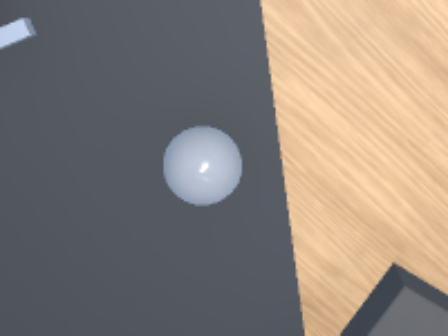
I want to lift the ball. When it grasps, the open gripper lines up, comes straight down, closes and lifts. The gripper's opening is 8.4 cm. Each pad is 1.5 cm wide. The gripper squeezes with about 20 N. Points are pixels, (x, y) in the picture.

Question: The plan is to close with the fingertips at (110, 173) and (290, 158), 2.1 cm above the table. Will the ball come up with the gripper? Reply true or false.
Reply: true
